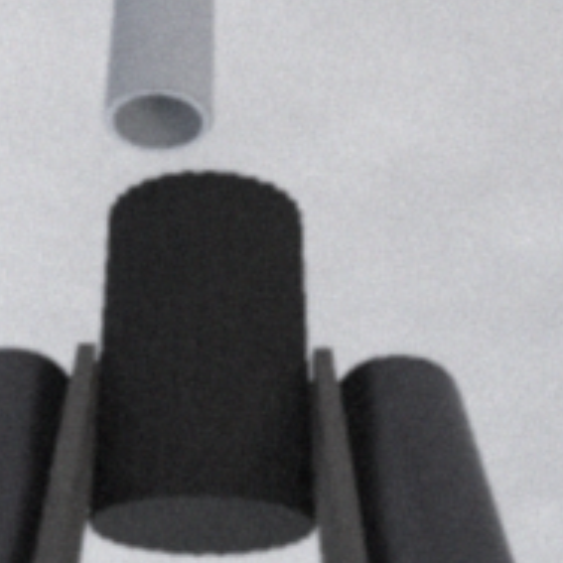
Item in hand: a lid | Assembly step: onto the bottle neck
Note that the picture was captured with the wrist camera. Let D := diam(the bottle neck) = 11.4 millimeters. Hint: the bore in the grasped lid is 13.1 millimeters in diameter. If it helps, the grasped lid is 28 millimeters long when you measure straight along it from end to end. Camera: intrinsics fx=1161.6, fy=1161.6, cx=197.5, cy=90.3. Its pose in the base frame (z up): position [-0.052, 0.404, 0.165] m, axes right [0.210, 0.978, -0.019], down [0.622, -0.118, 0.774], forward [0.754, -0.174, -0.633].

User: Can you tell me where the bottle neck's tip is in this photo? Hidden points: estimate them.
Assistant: x=157, y=122
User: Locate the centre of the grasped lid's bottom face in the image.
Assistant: x=205, y=219
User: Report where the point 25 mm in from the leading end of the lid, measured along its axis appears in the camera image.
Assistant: x=202, y=492
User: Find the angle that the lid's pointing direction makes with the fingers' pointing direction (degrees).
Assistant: 33 deg
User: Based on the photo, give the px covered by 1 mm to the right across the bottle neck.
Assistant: 9.7
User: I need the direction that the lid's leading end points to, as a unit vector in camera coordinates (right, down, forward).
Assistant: [0.01, -0.82, 0.57]
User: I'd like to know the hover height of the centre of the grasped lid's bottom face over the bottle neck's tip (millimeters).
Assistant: 14 mm
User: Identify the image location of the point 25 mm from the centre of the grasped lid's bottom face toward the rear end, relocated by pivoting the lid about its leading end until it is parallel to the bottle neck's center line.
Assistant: x=200, y=484
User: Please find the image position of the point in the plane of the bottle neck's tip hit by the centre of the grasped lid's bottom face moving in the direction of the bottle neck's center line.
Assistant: x=207, y=104
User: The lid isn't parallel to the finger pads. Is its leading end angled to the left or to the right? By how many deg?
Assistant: 0 deg
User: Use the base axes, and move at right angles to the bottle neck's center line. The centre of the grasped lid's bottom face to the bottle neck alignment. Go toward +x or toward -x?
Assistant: +x
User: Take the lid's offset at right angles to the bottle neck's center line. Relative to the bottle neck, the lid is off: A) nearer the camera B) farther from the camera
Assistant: A
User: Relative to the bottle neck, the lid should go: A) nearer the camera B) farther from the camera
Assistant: B
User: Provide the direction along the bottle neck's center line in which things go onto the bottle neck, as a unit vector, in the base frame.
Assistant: [0.00, 0.00, -1.00]
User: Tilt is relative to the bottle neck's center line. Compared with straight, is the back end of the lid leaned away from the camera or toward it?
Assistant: Away from the camera
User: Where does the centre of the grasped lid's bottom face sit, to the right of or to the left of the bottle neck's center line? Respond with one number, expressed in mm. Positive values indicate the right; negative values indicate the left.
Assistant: 5
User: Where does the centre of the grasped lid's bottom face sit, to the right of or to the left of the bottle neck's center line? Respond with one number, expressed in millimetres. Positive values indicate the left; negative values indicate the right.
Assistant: -5
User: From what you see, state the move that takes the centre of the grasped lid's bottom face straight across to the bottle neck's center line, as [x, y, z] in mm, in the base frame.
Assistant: [2.0, -5.6, 0.0]
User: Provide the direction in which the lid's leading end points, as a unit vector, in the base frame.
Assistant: [-0.08, 0.01, -1.00]
